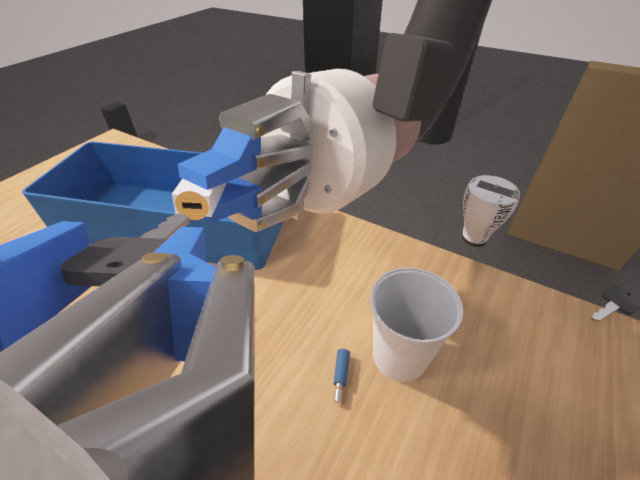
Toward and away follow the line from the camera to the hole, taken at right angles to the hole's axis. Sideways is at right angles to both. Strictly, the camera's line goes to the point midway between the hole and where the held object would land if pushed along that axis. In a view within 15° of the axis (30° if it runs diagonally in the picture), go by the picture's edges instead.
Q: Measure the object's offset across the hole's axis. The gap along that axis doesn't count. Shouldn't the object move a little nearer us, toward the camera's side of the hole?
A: No
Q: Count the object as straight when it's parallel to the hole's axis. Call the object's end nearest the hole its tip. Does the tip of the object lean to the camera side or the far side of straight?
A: It leans to the far side, by 12.7°.
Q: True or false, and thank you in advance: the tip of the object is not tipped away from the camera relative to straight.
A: False
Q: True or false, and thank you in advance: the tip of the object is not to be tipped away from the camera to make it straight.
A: True
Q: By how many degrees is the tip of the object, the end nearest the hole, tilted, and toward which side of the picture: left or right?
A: 7.6° to the right
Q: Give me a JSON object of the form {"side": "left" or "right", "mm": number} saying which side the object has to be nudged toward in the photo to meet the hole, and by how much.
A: {"side": "right", "mm": 1.5}
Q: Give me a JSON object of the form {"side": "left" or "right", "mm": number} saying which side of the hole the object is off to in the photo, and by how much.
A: {"side": "left", "mm": 1.5}
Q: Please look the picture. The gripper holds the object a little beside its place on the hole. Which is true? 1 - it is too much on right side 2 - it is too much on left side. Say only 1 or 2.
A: 2
